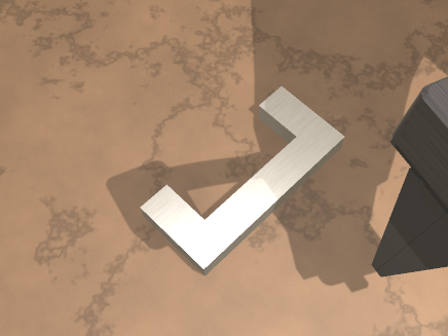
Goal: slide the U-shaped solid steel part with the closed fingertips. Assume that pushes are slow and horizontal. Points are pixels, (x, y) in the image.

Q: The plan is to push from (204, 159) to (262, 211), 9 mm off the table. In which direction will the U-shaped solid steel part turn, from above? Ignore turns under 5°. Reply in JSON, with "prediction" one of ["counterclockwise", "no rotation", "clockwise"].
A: {"prediction": "counterclockwise"}
